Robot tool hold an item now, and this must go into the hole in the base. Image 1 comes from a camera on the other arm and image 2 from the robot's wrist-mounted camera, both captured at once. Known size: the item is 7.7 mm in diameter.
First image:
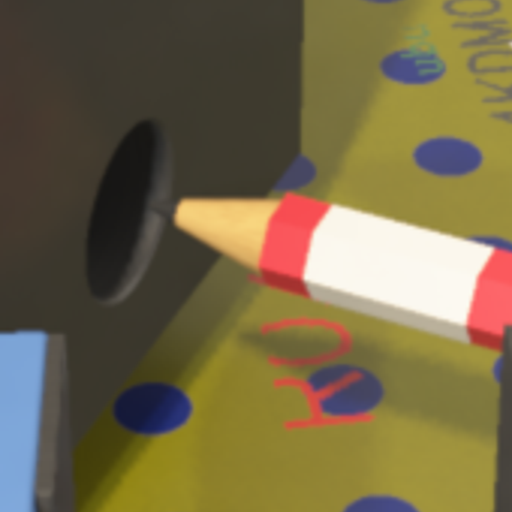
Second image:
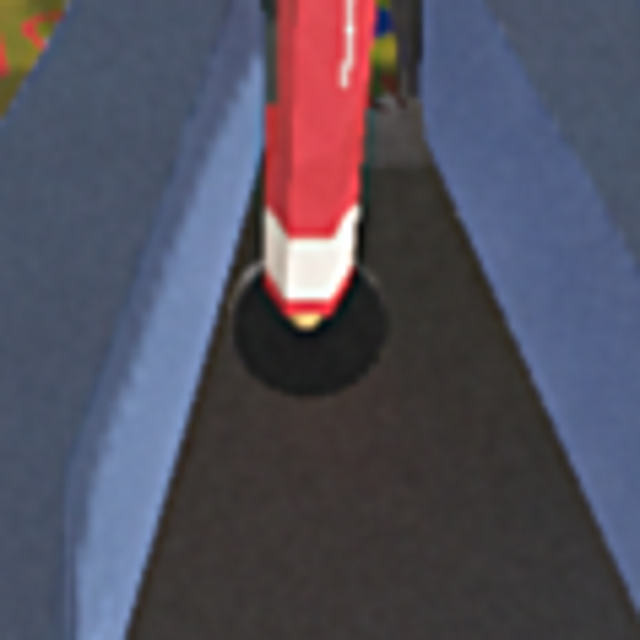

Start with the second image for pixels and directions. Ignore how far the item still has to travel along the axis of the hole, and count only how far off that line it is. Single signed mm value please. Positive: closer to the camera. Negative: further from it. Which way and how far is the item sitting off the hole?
1.0
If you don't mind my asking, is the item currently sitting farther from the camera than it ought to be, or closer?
closer
